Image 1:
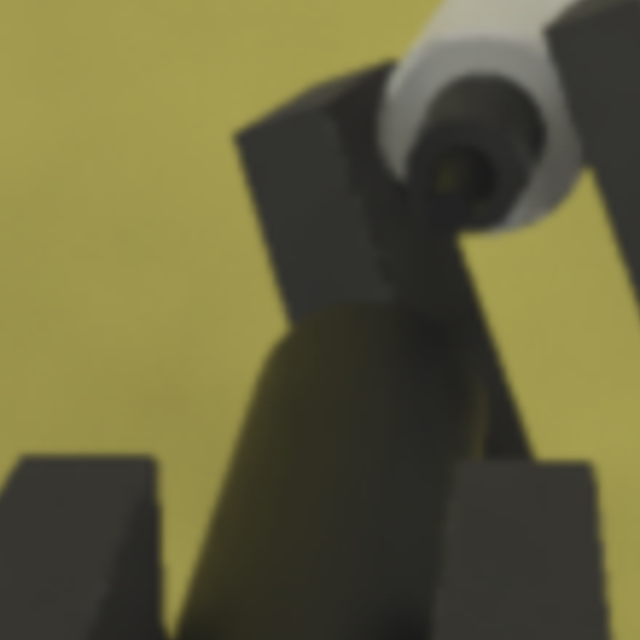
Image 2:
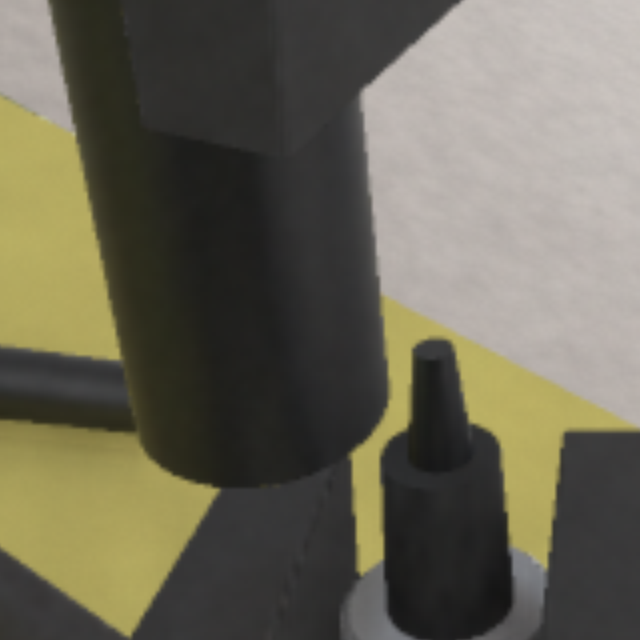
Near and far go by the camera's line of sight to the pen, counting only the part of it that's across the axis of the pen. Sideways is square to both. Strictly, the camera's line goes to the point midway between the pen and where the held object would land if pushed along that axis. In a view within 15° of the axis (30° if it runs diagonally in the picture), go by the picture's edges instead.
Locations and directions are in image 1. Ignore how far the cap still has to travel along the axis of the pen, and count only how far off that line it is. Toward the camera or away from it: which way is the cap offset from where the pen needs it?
Away

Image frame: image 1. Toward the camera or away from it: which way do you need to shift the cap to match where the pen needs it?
Toward

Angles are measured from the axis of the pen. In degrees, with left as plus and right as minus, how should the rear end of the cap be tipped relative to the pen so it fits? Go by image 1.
+6°

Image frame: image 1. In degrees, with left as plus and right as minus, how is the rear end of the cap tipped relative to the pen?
-6°

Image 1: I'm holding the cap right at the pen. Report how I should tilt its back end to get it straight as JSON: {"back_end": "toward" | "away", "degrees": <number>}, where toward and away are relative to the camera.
{"back_end": "toward", "degrees": 5}
